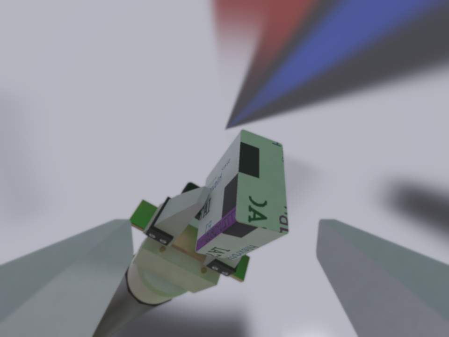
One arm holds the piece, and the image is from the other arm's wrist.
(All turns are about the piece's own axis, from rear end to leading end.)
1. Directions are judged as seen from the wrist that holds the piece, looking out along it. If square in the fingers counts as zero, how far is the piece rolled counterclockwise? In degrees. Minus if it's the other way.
-15

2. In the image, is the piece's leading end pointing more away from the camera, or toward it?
toward
